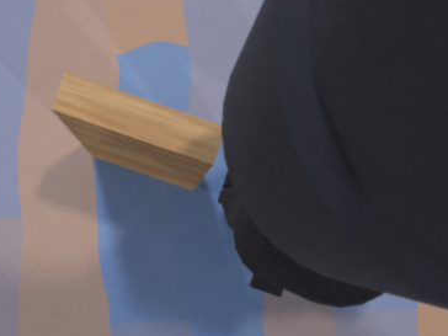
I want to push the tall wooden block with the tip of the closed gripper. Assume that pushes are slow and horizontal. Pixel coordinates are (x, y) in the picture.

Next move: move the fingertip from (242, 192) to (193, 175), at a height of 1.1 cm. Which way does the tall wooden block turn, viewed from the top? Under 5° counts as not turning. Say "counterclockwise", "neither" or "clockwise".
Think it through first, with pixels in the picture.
In the picture, it goes mostly left.
The center of mass is at (143, 145). Projected to the push's height, it's at (146, 158).
The push's line passes through the center of mass.
Pushing left, through the center of mass, slides it with almost no turn.
Answer: neither
